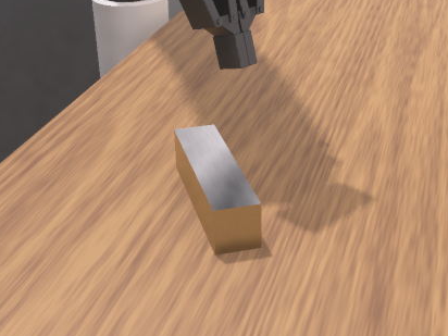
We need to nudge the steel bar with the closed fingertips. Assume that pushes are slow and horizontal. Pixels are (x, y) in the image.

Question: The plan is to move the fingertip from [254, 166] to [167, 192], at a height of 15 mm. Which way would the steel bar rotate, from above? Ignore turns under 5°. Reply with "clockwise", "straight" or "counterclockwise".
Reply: counterclockwise
